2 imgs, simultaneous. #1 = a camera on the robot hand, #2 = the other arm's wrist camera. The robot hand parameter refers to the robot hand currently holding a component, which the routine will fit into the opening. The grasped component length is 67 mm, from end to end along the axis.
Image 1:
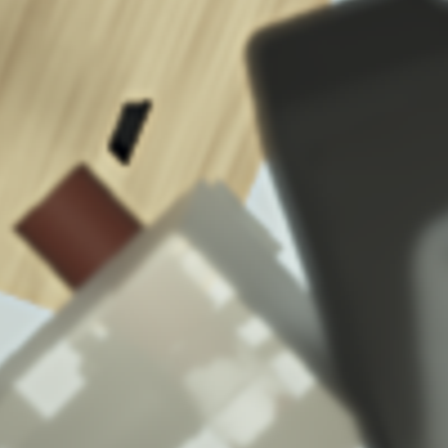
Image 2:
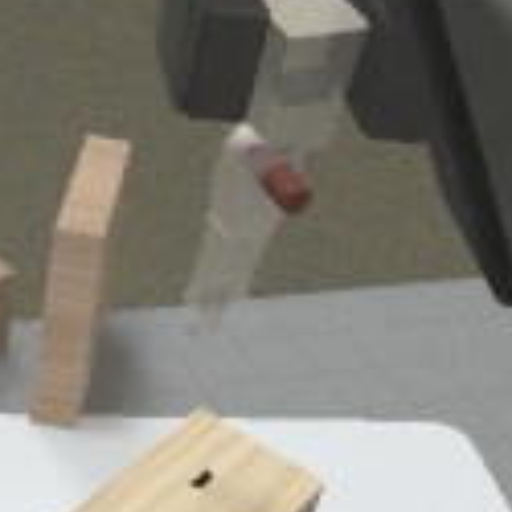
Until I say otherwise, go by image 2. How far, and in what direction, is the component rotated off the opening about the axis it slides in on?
25 degrees clockwise

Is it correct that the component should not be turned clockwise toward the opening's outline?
Yes

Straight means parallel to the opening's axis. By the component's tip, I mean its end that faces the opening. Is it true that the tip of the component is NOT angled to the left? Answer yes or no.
no

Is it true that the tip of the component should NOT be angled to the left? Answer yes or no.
yes

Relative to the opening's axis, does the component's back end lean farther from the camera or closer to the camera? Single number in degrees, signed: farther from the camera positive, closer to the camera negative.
-9

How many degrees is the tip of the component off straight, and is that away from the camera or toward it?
9°, away from the camera

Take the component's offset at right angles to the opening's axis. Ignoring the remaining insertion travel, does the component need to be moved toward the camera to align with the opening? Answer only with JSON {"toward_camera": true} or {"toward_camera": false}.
{"toward_camera": true}

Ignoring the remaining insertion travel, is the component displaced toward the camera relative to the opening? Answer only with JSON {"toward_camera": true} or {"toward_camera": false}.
{"toward_camera": false}
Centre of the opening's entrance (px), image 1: (127, 129)
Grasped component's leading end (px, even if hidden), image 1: (209, 242)
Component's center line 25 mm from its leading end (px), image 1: (193, 296)
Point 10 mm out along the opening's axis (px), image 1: (123, 159)
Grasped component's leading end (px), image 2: (203, 334)
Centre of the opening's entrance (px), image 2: (202, 479)
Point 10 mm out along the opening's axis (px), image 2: (215, 436)
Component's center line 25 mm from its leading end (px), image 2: (239, 225)
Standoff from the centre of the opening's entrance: 29 mm
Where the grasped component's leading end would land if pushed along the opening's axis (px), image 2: (167, 464)
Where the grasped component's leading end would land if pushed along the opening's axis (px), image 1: (209, 143)
